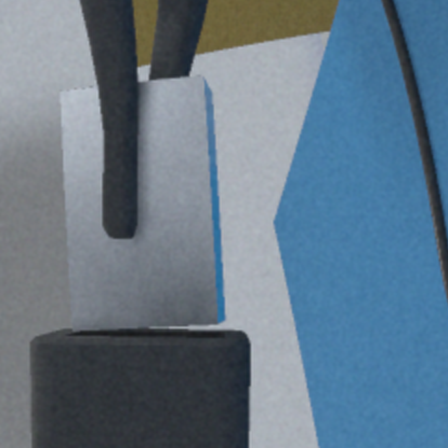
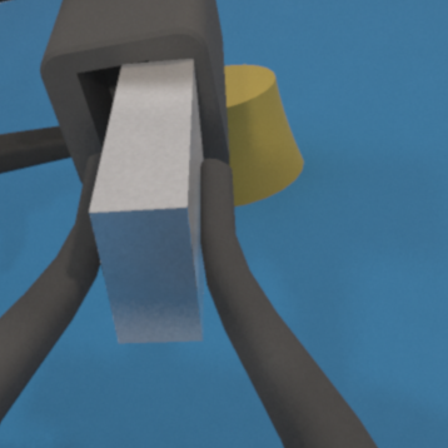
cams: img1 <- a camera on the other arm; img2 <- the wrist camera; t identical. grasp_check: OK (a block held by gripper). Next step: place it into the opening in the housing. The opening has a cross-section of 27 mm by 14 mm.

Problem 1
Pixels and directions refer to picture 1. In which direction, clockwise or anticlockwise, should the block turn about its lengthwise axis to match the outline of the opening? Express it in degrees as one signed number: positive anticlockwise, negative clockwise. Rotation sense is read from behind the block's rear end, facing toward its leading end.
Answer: 6
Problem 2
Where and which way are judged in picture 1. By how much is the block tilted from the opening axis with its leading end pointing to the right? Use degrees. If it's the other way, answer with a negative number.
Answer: 4
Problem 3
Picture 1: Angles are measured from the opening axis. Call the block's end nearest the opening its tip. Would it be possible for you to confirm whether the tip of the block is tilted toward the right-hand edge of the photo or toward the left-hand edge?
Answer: It is tilted toward the right-hand edge.
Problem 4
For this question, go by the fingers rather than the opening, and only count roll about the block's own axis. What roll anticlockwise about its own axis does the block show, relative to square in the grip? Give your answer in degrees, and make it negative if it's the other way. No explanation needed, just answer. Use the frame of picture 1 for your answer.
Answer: 10
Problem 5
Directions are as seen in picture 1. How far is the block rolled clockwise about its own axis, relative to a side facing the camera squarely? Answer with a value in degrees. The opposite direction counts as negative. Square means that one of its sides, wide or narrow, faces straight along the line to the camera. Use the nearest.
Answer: 11
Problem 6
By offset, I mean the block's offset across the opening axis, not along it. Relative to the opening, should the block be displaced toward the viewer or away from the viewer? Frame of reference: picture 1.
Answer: Toward the viewer
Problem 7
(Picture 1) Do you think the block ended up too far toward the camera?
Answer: No
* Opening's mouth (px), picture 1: [147, 334]
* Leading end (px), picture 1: [151, 326]
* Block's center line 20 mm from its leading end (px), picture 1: [145, 217]
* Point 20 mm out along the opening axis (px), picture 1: [148, 219]
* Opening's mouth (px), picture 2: [129, 125]
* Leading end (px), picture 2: [165, 122]
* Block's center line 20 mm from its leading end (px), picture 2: [159, 183]
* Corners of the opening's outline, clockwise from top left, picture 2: [76, 73], [148, 60], [178, 172], [113, 182]
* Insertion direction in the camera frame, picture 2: [0.05, -0.64, 0.77]
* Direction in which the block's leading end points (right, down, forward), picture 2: [0.07, -0.59, 0.80]
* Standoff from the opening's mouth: 1.0 mm
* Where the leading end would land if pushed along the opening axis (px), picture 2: [165, 119]
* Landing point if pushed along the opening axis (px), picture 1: [151, 331]
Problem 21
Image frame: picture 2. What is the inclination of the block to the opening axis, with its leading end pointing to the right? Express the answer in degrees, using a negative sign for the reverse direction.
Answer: 1
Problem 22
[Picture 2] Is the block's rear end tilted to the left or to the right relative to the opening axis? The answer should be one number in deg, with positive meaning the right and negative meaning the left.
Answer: -1
